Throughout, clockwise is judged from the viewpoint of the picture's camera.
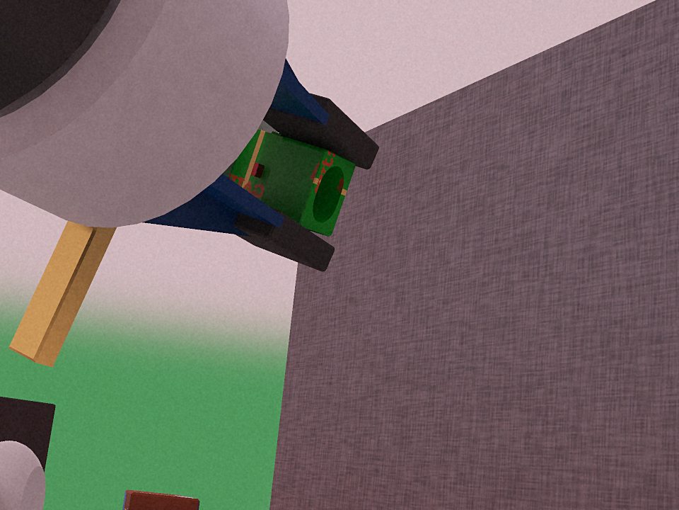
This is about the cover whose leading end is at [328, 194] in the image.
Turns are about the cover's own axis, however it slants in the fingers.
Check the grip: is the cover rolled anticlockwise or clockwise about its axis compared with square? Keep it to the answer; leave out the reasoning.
Anticlockwise
